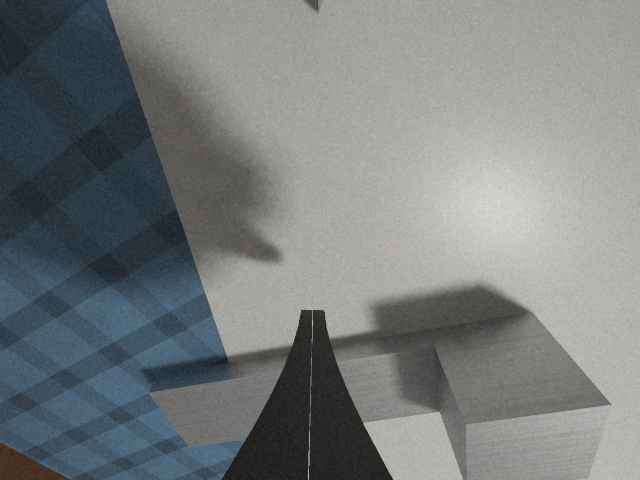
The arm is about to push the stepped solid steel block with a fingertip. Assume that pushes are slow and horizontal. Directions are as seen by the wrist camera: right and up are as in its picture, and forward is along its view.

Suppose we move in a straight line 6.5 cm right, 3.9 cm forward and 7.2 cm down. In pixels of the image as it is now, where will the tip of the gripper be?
[463, 459]

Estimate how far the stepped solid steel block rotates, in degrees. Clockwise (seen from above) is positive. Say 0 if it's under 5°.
0
